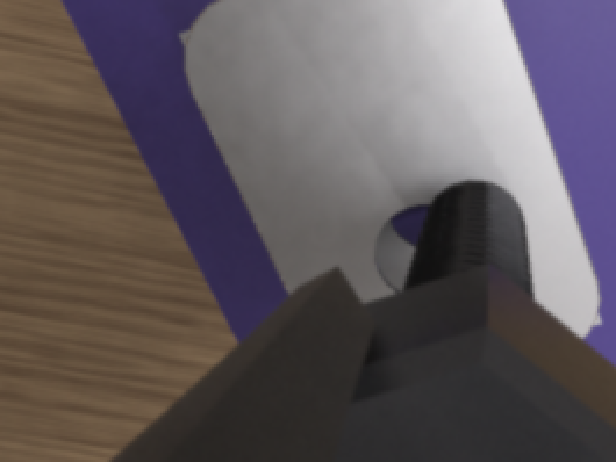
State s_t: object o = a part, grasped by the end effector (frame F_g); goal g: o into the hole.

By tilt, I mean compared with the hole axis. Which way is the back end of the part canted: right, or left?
It's canted left.

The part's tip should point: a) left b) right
a

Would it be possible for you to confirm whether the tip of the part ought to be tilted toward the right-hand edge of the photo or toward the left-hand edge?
It ought to be tilted toward the left-hand edge.

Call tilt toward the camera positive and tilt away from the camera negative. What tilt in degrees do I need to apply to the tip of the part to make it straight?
+4°

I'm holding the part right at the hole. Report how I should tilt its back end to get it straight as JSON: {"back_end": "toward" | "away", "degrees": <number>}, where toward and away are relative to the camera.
{"back_end": "away", "degrees": 4}

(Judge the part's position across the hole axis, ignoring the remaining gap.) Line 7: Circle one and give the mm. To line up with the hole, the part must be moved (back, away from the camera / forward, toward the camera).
Back, away from the camera, 6.5 mm

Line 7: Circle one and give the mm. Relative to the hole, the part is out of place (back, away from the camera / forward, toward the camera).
Forward, toward the camera, 6.5 mm

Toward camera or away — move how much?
6.5 mm away from the camera.

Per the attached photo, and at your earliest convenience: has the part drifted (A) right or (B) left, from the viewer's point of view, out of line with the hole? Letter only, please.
A

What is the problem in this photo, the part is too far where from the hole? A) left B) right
B
